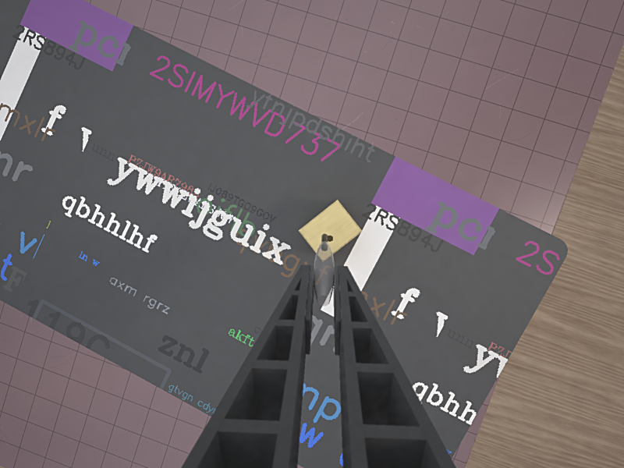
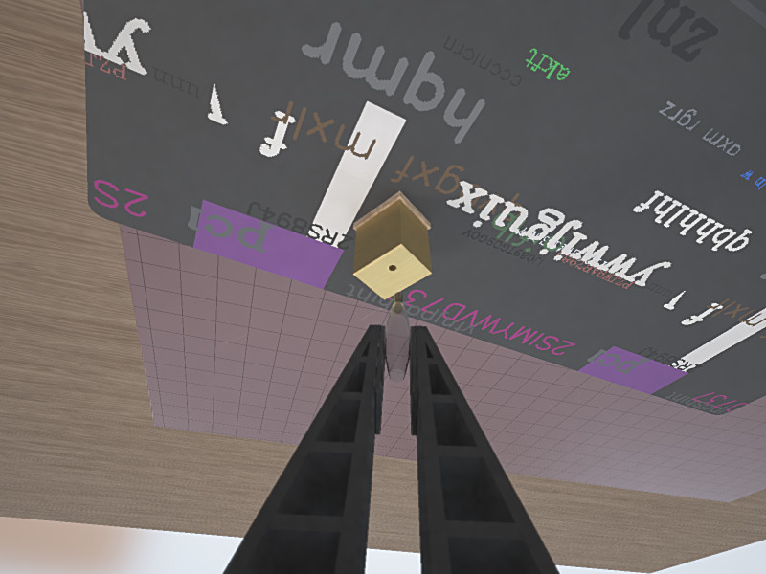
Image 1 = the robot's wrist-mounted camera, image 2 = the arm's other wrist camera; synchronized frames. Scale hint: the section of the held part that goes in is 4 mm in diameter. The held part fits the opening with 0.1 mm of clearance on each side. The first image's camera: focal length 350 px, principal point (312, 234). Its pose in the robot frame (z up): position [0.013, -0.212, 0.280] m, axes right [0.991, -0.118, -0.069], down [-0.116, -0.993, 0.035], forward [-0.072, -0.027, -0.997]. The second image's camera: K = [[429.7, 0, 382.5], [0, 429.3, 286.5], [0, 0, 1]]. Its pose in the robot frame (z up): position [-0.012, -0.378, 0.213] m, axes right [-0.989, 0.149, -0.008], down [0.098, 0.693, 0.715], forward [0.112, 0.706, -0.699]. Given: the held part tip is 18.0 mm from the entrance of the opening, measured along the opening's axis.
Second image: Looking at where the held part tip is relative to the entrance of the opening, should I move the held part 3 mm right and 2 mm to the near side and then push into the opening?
Not yet. That move goes the wrong way. Tilt the held part's rear end 22° to the far side, pivoting on its leading end. Shift the held part 3 mm left and 2 mm to the near side. Then guide it straight in.
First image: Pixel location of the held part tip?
(324, 236)
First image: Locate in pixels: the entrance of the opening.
(329, 238)
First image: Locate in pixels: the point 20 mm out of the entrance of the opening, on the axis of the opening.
(329, 240)
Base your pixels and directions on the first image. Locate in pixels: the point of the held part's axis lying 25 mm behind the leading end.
(324, 255)
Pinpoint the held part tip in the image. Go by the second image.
(398, 295)
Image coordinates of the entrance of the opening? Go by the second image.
(392, 268)
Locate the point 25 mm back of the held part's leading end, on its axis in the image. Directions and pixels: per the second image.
(398, 318)
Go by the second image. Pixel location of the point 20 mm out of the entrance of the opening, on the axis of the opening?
(392, 295)
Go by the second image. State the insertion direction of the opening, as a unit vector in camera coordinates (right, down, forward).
[0.01, -0.71, 0.70]
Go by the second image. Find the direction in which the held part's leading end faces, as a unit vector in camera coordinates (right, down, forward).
[0.04, -0.40, 0.91]
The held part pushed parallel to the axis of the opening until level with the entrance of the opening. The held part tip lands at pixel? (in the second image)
(398, 270)
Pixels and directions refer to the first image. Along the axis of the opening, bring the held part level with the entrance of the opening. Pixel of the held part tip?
(325, 235)
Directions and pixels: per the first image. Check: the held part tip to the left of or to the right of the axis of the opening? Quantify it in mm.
3 mm left
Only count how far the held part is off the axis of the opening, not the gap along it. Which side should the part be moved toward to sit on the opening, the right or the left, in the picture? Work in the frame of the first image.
right
